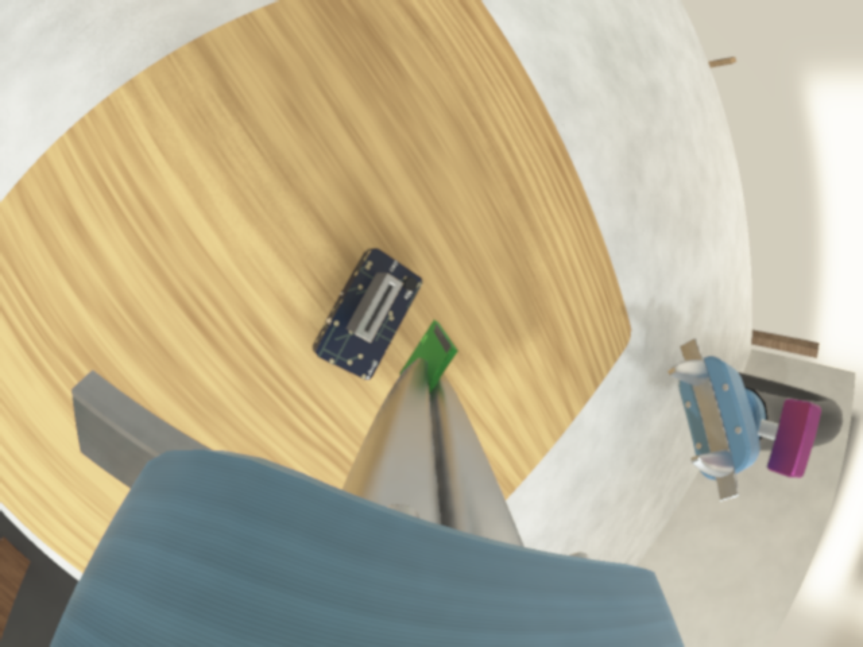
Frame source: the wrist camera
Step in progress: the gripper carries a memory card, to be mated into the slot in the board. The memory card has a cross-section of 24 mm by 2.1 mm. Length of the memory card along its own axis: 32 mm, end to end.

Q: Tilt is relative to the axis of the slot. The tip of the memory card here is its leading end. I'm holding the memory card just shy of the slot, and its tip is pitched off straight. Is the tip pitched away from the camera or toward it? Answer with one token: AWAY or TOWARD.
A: AWAY
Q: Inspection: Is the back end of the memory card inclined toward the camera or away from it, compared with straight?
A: The back end is inclined 17° toward the camera.
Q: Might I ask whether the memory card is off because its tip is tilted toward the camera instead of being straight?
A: No
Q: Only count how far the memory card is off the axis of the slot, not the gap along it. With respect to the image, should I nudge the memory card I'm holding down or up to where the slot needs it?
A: up
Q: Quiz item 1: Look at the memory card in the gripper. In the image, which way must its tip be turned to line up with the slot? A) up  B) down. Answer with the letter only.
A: B
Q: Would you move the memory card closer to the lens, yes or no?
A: Yes
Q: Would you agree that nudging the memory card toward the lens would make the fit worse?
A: No
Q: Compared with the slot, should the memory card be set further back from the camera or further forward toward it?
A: Further forward
